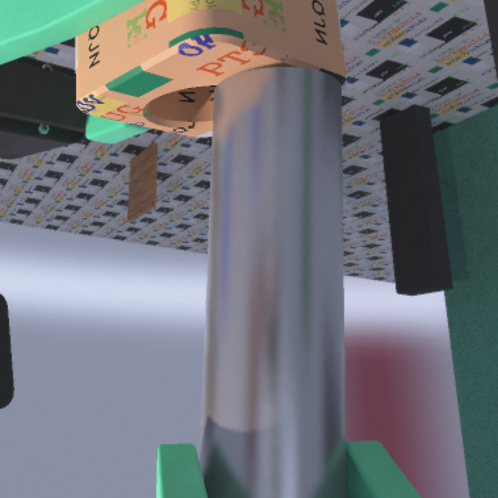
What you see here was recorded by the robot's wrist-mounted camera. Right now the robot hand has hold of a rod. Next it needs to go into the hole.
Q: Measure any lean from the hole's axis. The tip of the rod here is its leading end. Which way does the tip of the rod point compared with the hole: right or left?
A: Right

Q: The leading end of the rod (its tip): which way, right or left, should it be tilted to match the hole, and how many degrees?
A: Left, 5°

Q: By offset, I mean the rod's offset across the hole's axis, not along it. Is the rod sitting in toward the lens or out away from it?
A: in

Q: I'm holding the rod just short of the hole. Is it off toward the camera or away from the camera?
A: It's off toward the camera.

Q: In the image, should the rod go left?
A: Yes

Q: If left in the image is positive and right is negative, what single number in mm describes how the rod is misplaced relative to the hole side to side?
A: -16 mm
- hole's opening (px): (204, 109)
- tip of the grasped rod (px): (275, 92)
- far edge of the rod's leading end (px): (273, 113)
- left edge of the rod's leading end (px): (213, 94)
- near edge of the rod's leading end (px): (278, 67)
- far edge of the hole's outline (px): (208, 126)
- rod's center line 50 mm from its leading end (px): (272, 327)
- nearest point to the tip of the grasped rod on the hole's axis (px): (204, 114)
